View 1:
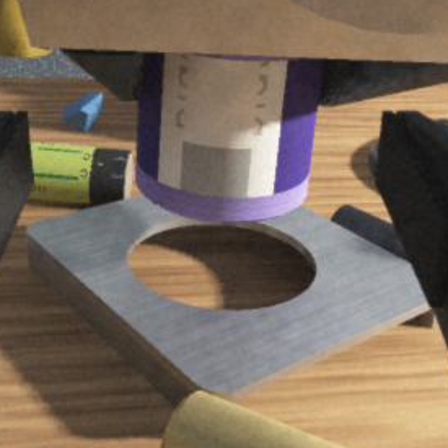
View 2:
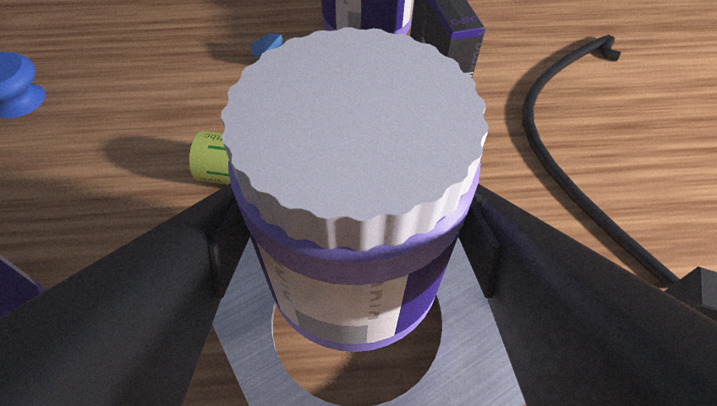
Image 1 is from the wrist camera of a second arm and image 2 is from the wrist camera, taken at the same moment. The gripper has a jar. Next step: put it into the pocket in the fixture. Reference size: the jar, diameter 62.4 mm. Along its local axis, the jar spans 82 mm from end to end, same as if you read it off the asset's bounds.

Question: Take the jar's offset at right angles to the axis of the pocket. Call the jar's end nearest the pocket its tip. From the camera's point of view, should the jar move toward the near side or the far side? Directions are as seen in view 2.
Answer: Toward the near side.
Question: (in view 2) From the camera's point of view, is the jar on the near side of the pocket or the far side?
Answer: The far side.
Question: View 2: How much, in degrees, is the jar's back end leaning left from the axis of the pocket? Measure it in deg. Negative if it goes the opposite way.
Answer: 0
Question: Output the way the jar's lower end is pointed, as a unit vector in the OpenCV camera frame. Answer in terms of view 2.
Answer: [0.00, 0.55, 0.83]
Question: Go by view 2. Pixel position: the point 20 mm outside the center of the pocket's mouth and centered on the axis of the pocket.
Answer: (357, 296)
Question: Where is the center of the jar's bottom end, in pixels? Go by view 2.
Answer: (353, 269)
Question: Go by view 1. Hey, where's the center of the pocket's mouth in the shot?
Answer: (221, 257)
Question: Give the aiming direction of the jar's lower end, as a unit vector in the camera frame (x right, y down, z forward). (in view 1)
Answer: [-0.07, 0.93, 0.37]
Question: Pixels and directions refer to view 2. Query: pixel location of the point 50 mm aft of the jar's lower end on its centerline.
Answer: (354, 191)
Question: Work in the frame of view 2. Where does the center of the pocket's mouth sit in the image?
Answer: (356, 316)
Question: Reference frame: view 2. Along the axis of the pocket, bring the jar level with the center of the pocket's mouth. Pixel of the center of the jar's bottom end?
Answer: (353, 295)
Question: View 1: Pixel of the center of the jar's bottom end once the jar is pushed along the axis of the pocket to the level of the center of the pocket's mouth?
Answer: (215, 246)
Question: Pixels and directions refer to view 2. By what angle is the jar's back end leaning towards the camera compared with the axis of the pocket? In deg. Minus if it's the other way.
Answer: +1
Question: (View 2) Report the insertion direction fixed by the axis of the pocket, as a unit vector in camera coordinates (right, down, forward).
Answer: [0.00, 0.56, 0.83]
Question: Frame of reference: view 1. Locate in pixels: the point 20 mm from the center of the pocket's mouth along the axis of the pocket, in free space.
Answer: (226, 208)
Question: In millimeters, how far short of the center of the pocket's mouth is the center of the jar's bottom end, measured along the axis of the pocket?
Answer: 24.3 mm
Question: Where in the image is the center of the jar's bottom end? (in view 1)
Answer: (220, 186)
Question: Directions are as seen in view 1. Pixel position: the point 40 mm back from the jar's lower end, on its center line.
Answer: (229, 81)
